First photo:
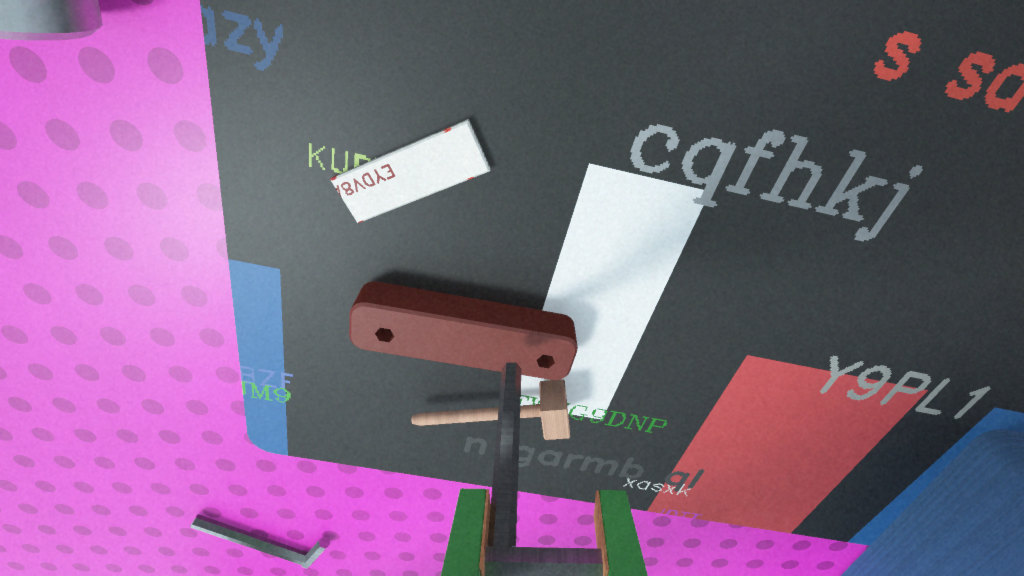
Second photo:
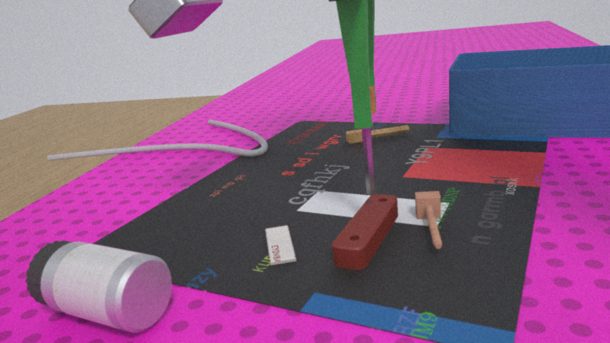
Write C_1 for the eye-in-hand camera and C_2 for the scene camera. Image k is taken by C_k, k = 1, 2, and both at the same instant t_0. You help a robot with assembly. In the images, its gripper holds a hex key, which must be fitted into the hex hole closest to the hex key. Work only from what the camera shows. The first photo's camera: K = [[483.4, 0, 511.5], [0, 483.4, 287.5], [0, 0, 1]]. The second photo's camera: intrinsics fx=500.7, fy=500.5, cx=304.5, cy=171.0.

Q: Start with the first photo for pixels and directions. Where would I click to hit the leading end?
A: (511, 368)
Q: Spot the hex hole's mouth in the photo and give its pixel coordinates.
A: (545, 361)
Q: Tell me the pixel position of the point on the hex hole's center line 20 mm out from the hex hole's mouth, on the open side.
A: (548, 403)
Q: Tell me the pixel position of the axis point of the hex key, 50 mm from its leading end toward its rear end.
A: (503, 508)
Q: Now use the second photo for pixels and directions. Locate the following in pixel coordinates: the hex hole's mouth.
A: (382, 199)
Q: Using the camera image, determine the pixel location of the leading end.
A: (371, 193)
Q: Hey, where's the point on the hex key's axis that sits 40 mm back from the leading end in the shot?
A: (366, 136)
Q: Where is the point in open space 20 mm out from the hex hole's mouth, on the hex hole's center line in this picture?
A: (381, 173)
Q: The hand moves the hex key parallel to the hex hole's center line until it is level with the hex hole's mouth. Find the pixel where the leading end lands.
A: (372, 207)
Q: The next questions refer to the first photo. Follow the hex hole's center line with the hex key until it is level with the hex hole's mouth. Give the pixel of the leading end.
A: (512, 348)
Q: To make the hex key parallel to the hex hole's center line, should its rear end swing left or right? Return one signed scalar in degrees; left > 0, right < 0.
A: -1
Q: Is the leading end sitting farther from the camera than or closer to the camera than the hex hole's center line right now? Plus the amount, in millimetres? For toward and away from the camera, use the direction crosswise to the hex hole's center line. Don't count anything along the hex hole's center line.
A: Closer, 6.2 mm
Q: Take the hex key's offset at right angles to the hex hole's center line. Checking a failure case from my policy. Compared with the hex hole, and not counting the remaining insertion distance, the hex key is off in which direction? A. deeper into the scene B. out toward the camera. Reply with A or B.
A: B
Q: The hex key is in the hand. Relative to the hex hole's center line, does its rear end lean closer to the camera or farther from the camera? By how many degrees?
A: 0°
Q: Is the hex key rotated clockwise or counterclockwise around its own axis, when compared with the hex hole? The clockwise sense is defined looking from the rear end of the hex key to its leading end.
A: Counterclockwise
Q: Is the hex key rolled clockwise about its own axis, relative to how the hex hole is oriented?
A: No
